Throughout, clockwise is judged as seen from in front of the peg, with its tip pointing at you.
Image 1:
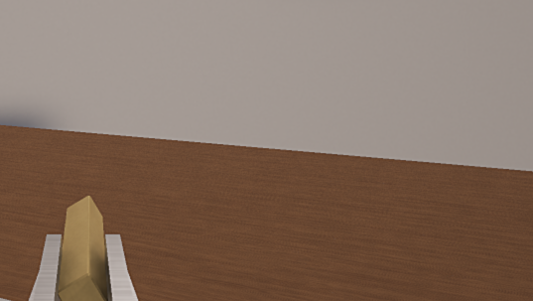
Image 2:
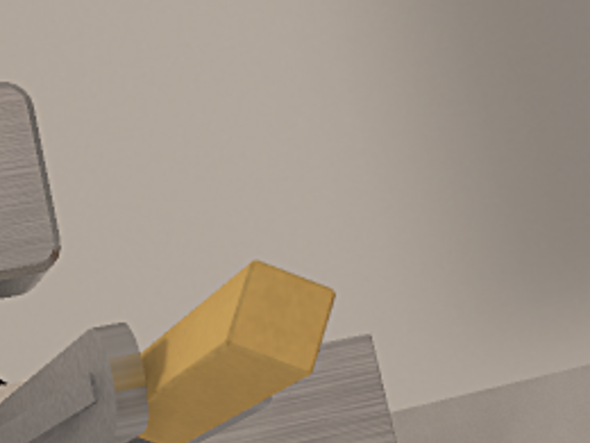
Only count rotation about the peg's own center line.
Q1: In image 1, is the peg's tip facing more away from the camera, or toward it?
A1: away
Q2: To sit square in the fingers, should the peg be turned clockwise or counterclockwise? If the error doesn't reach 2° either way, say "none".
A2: counterclockwise
